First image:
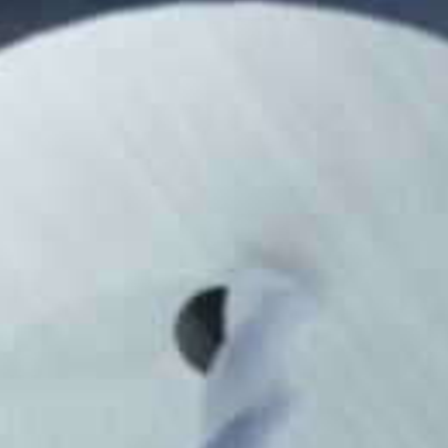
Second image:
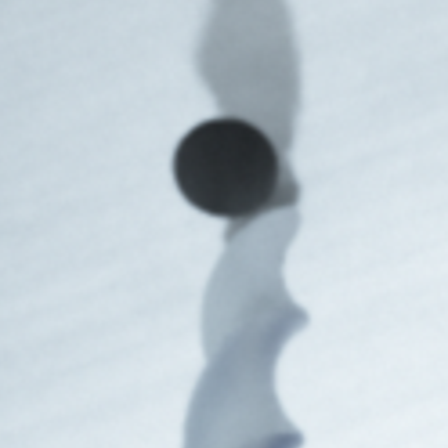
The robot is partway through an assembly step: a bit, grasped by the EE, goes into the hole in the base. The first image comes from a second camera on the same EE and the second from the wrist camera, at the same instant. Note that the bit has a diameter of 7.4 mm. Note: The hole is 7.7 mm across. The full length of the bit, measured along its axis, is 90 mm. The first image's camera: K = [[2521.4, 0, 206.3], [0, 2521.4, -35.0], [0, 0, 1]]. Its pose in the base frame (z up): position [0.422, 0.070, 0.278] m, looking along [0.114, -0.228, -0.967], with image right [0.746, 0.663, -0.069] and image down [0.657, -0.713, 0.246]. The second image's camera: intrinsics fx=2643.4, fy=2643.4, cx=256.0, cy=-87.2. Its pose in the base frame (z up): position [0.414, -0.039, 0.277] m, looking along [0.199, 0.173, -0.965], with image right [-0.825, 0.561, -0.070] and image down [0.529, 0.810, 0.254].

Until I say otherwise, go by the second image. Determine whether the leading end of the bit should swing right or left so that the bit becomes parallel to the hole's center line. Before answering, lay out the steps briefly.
Leading end at (262, 243)
30 mm back along its center line: (245, 423)
If it were straight, that would be at (228, 430)
The difference has a component of 14.8 px right
At about 16.63 px/mm, that's 14.8 / 16.63 = 0.9 mm
Its tail end leans asin(0.9 / 30) = 2° that way, so its leading end points left
=> Right
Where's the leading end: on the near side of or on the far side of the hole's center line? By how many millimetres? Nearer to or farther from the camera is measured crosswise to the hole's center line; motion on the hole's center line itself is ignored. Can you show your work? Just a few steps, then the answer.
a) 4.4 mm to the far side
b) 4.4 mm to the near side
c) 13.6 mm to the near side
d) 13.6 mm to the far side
The second image: leading end at (262, 243), hole at (225, 167)
The first image: leading end at (278, 295), hole at (225, 333)
Let g be the gap along the axis, d the offset away from the second image's camera, and s the offset to the right in the second image
s ≈ 3.7 mm
In the second image it looks 4.6 mm out along the axis: 0.36 g + 0.93 d - 0.03 s = 4.6
In the first image it looks -3.4 mm out along the axis: 0.39 g - 0.18 d - 0.9 s = -3.4
Solving: g = 1.8 mm, d = 4.4 mm
=> a
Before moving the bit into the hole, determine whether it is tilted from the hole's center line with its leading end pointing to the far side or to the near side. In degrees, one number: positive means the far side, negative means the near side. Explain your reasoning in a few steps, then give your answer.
If it were straight, the bit would be seen about 22° from end-on
It's seen about 21° from end-on
Its tail end leans 22 - 21 = 1° to the near side, so its leading end points to the far side
=> 1
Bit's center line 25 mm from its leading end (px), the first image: (252, 428)
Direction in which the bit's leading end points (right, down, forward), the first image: [0.09, -0.22, 0.97]
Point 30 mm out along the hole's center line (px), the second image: (184, 340)
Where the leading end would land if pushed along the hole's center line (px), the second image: (264, 233)
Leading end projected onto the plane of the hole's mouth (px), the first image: (279, 286)
